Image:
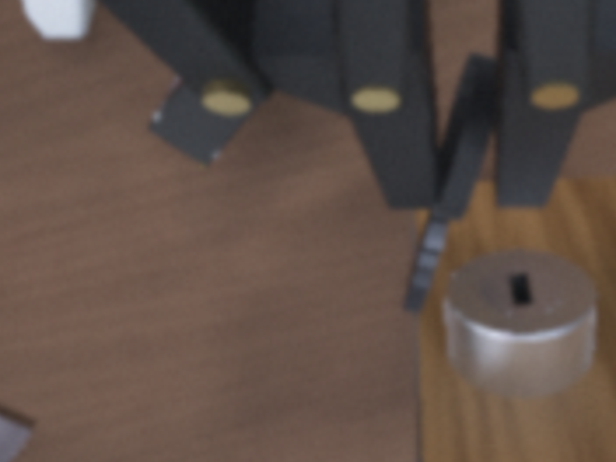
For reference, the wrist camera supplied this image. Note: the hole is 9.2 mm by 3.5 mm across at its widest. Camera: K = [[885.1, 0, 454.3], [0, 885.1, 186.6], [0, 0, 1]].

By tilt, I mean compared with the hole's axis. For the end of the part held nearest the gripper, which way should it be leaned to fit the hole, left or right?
left
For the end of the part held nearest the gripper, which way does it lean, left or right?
right
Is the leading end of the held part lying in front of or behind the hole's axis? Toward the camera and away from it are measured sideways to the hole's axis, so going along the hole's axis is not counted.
In front
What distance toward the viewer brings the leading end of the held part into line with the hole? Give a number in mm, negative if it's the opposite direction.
-9.2
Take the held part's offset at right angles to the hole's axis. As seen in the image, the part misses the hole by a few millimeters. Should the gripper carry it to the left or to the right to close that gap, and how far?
To the right, 18.2 mm
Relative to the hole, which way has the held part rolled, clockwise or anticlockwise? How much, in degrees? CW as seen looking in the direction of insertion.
Hard to tell from this view: probably between 16° clockwise and 13° anticlockwise. A closer look or another angle would help.
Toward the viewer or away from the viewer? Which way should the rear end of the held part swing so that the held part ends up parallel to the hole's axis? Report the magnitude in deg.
0°
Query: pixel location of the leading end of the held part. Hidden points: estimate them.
(411, 307)
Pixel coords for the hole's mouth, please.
(520, 289)
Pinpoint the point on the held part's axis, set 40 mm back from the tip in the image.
(480, 85)
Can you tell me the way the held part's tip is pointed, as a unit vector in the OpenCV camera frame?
[-0.26, 0.84, 0.47]
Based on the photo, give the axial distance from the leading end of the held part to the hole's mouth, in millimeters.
3.6 mm
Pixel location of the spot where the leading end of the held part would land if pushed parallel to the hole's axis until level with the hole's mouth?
(412, 325)
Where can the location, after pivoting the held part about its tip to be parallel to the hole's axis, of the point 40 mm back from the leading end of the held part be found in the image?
(398, 76)
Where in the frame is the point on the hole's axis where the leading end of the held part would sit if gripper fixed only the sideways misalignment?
(521, 272)
